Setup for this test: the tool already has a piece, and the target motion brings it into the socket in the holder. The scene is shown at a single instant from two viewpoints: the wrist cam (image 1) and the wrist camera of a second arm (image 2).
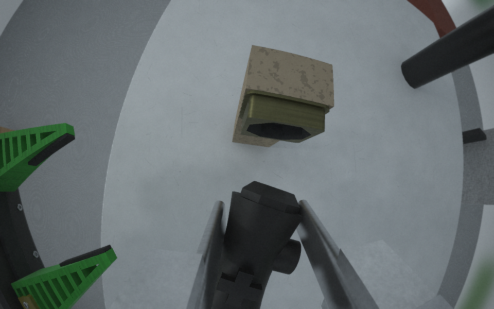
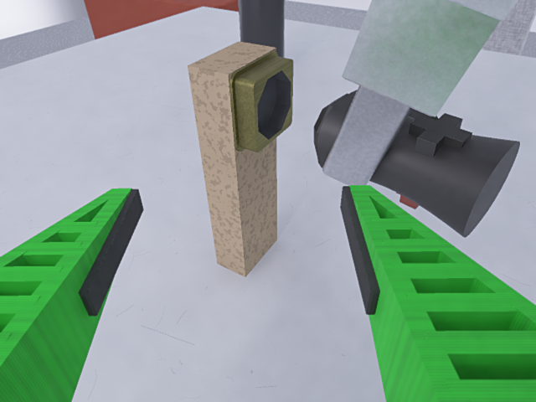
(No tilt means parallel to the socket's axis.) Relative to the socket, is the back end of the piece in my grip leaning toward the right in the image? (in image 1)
No
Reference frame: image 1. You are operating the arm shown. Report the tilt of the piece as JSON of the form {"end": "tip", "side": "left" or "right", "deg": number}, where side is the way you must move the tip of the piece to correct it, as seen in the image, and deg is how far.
{"end": "tip", "side": "left", "deg": 13}
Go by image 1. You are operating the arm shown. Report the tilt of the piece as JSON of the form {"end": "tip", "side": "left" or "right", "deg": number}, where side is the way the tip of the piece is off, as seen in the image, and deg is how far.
{"end": "tip", "side": "right", "deg": 13}
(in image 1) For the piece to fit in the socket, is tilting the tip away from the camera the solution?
No
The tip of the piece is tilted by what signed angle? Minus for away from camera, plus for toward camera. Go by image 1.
-3°
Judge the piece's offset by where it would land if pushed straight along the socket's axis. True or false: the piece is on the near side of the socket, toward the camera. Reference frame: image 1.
False
